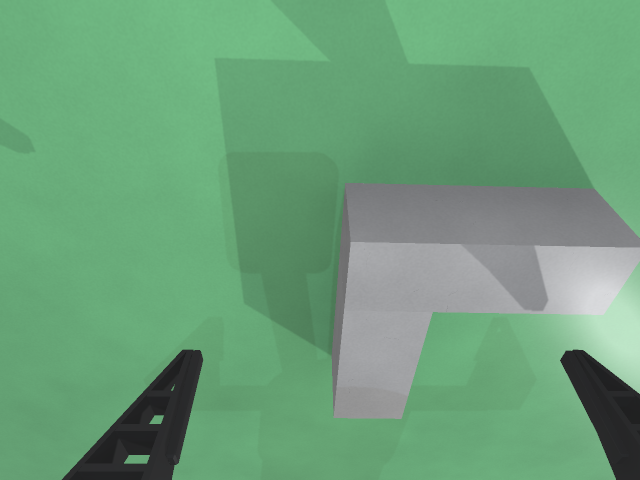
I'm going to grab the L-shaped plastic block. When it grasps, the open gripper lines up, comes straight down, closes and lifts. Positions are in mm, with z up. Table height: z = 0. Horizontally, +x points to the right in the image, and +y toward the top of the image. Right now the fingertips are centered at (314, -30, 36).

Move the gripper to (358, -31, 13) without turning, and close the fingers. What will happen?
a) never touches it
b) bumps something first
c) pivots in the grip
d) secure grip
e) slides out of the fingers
b
